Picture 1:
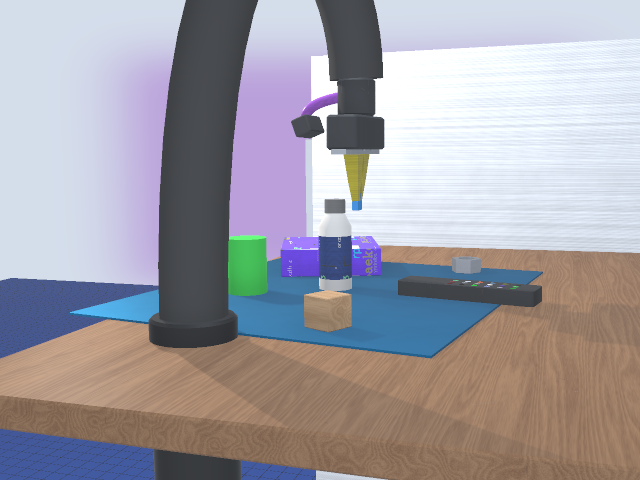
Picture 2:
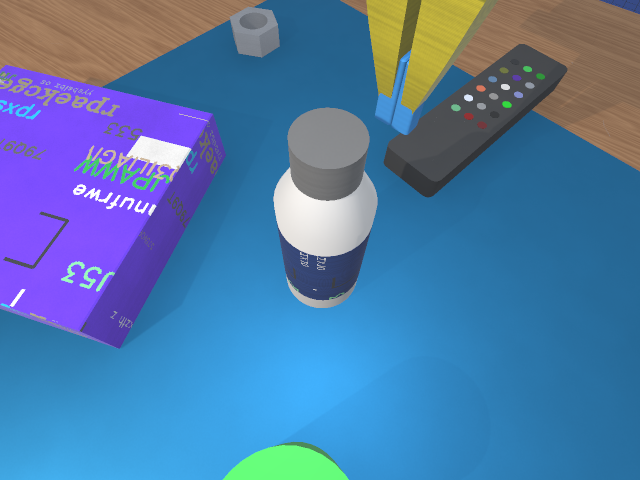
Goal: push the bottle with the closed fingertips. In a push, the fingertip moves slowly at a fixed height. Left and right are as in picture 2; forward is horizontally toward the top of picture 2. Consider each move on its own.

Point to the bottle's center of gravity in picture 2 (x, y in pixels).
(323, 233)

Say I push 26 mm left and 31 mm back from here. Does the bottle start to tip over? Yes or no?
Yes

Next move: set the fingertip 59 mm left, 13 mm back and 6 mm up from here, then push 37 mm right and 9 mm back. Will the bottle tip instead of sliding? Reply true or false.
true

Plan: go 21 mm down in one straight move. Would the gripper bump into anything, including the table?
No.

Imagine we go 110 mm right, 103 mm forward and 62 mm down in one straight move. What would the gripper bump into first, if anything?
Nothing
